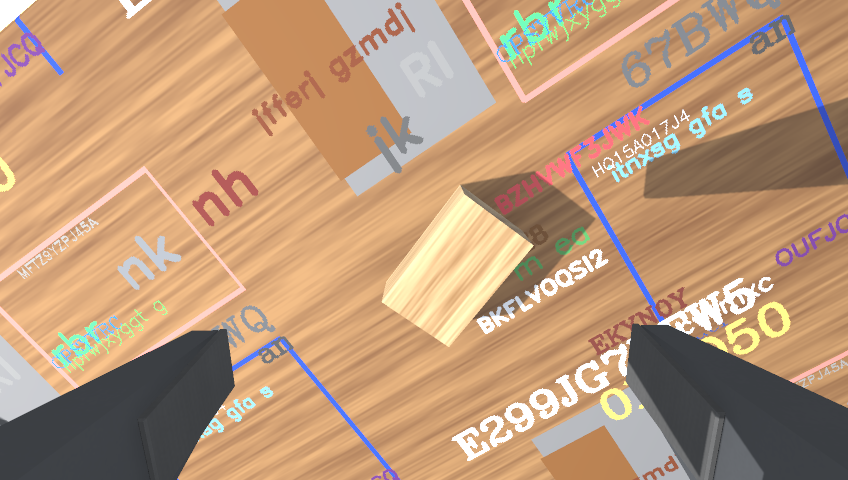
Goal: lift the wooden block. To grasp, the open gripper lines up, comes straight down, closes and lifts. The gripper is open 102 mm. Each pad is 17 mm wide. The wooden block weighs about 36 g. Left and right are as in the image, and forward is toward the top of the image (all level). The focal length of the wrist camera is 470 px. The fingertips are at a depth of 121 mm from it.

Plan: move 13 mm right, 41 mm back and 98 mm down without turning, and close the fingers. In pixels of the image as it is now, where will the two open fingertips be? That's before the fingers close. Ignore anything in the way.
(347, 328) and (559, 325)

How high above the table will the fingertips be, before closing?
16 mm

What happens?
It slips out as the fingers close.
